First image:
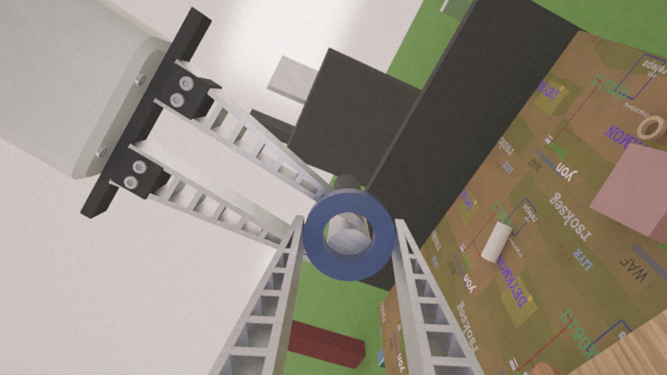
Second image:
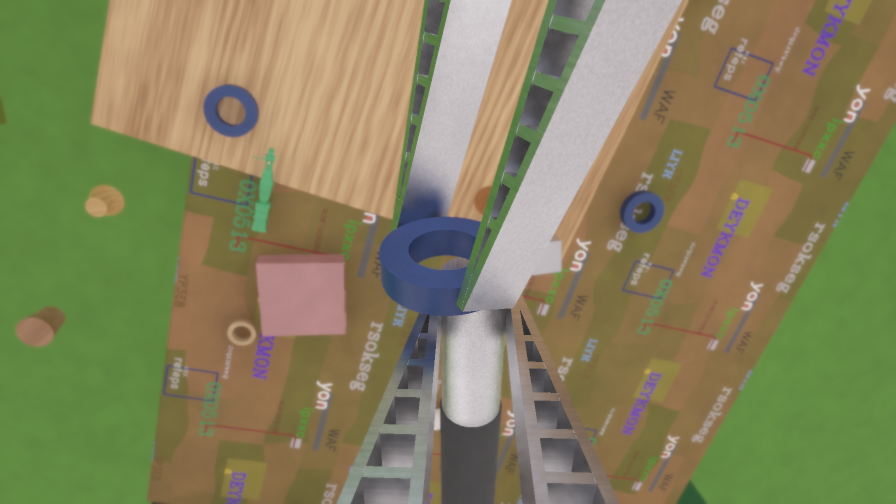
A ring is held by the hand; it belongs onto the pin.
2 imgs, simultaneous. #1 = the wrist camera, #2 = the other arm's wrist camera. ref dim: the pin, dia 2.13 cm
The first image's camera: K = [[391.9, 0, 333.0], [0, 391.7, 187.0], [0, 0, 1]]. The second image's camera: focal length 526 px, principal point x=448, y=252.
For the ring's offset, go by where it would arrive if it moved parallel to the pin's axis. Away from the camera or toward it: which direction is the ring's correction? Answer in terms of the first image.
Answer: Away from the camera.

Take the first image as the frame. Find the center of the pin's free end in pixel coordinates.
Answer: x=349, y=251

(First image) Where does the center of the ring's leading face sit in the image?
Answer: x=348, y=231

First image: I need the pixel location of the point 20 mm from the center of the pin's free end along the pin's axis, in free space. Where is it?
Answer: x=349, y=268

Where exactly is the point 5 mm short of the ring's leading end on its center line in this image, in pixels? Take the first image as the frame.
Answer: x=348, y=234

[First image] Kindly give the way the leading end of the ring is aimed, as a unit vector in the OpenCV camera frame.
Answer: [0.03, -0.18, 0.98]

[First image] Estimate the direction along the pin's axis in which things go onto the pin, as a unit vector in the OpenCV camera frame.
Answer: [0.03, -0.18, 0.98]

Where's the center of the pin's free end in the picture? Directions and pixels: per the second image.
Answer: x=475, y=273

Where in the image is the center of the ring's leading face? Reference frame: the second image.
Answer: x=446, y=275

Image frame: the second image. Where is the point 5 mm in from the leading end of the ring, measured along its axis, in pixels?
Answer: x=446, y=261

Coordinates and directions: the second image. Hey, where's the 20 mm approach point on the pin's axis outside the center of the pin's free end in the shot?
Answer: x=476, y=216

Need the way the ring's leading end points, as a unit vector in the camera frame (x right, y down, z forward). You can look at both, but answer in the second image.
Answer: [0.00, 0.84, 0.54]

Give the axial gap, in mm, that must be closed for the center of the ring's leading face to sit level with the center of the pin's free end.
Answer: 3.3 mm

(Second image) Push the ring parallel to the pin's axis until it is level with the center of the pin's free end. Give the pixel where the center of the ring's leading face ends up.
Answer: x=446, y=284

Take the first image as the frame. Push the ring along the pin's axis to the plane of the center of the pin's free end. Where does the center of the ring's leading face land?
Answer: x=348, y=229

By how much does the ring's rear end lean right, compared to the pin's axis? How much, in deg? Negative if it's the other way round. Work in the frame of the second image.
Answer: 0.0
